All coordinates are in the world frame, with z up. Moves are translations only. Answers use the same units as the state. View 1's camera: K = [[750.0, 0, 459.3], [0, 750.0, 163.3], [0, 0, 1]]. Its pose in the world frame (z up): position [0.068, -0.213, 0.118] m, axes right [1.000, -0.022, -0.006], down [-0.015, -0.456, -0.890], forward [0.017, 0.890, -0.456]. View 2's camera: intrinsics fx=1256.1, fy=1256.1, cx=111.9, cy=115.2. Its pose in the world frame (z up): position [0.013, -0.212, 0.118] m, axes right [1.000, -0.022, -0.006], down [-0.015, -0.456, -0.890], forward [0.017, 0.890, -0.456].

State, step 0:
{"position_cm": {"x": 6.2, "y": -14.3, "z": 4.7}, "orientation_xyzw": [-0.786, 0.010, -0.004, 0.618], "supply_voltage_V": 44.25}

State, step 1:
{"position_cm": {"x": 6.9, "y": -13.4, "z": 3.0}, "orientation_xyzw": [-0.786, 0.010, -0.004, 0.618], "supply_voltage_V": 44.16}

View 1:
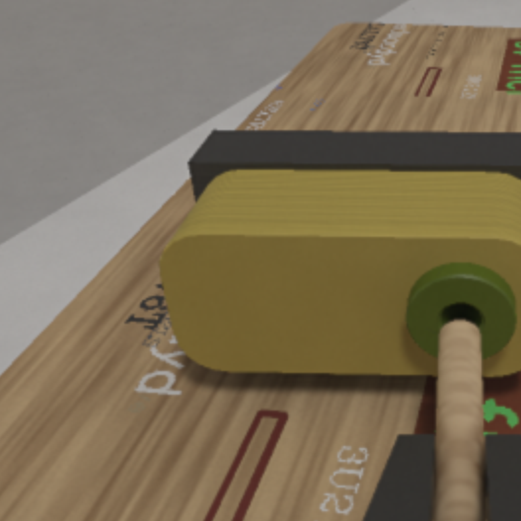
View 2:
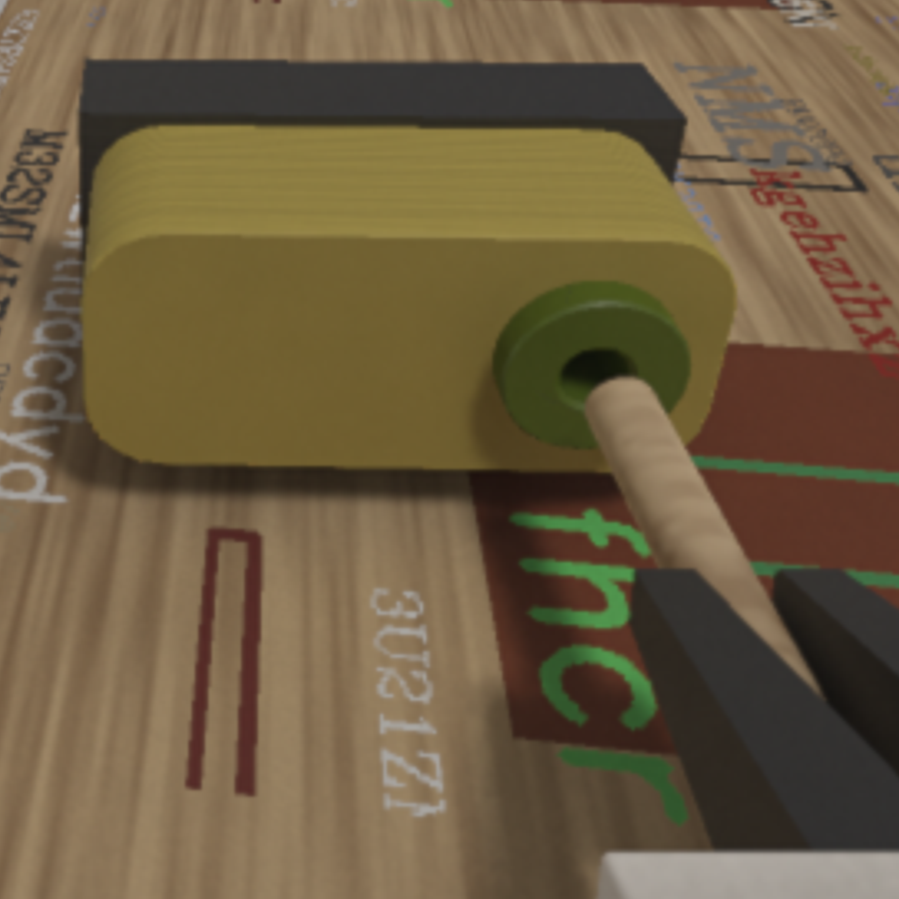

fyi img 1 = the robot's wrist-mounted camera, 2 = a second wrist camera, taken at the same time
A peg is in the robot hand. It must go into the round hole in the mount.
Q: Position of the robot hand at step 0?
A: {"x": 6.2, "y": -14.3, "z": 4.7}

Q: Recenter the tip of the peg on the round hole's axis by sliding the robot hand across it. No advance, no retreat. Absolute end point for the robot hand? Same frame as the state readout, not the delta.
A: {"x": 6.9, "y": -13.4, "z": 2.8}
